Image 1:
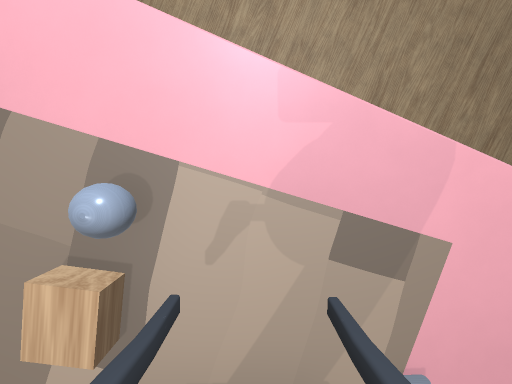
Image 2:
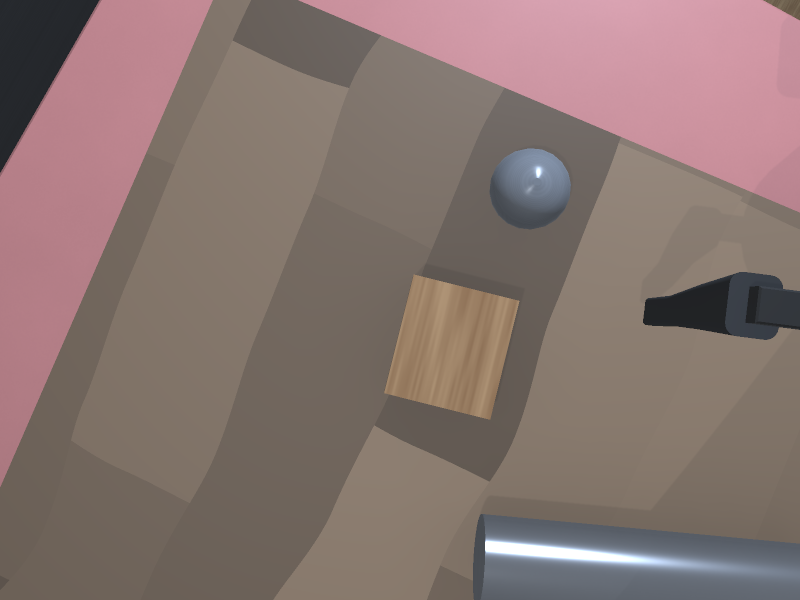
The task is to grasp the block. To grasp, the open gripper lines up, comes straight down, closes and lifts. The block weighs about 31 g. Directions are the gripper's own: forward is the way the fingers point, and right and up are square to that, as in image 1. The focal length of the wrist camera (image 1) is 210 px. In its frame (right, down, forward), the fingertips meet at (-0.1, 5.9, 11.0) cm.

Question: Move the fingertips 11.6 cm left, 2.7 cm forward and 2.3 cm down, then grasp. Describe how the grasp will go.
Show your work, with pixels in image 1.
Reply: Open fingertips: (18, 310) and (136, 312)
Their height above the table: 1.1 cm
Way in: clear.
The fingers overlap it by 1.3 cm from their tips.
Width at the pads: 4.4 cm
Once gripped, the pads press on it about 5° from head-on.
Weight: about 31 g
Center of mass: (76, 313), 0.0 cm horizontally from the middle of where it's gripped
The pads can hold that.
Answer: It's held firmly, and lifts cleanly.
